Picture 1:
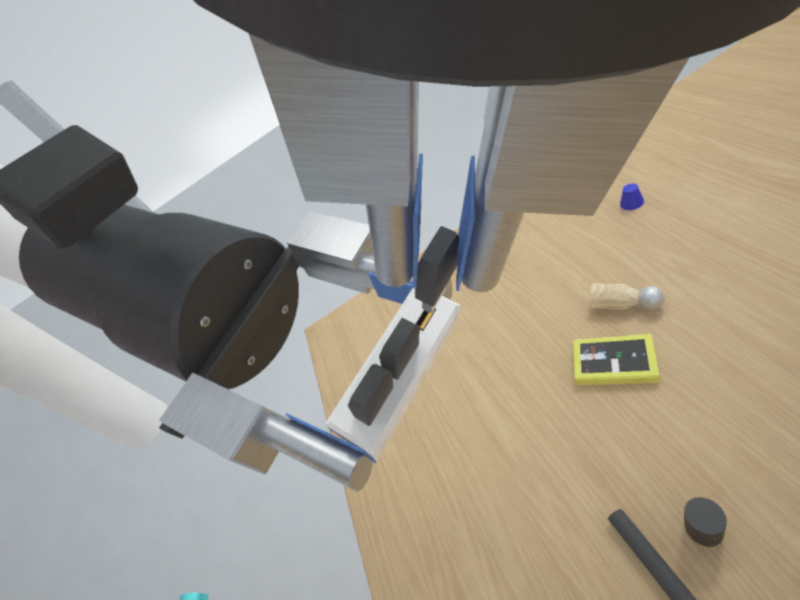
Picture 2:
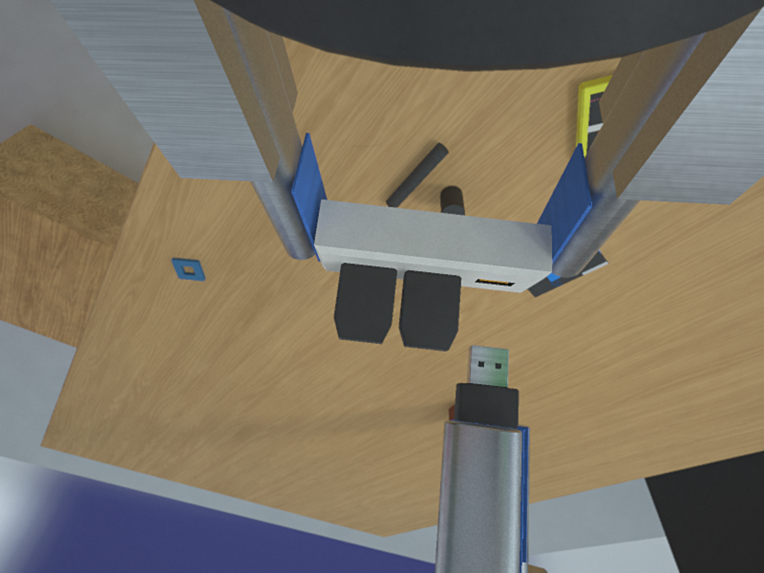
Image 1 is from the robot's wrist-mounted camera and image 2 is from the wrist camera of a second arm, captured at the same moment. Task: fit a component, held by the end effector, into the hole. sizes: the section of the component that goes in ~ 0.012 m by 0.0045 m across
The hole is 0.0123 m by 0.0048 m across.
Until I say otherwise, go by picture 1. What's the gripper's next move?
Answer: Shift the component 3 mm to the left and 1 mm further from the camera. Then guide it straight in.
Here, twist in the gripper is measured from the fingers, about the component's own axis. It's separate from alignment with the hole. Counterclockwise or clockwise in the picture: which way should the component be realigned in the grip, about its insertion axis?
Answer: counterclockwise
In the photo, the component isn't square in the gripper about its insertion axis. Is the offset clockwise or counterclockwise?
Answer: Clockwise
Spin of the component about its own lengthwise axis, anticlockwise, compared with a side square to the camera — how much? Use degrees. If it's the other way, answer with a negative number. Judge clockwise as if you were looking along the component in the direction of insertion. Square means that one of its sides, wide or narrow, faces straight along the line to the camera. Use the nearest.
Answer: -21.9
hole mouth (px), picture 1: [425, 317]
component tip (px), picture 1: [433, 298]
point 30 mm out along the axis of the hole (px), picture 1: [427, 283]
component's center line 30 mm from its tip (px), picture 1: [438, 255]
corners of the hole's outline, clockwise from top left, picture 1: [427, 303], [437, 308], [423, 331], [413, 326]
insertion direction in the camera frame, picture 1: [0.03, 0.45, 0.89]
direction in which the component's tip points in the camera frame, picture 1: [0.03, 0.45, 0.89]
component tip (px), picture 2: [488, 347]
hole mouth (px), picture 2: [494, 282]
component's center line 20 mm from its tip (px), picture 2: [485, 412]
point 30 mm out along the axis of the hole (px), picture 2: [490, 376]
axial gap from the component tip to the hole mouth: 21 mm
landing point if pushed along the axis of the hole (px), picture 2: [491, 284]
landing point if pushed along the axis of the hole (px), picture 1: [431, 321]
